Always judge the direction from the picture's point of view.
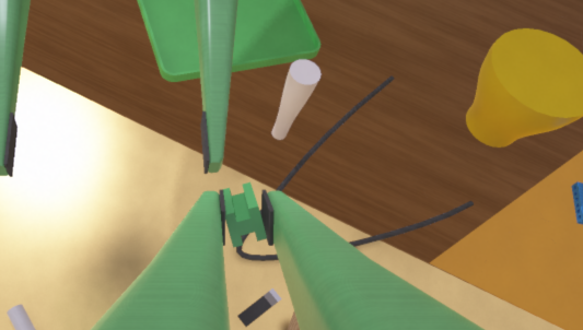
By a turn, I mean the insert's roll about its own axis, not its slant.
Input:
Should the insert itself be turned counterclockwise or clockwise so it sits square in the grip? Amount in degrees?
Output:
clockwise, 15°
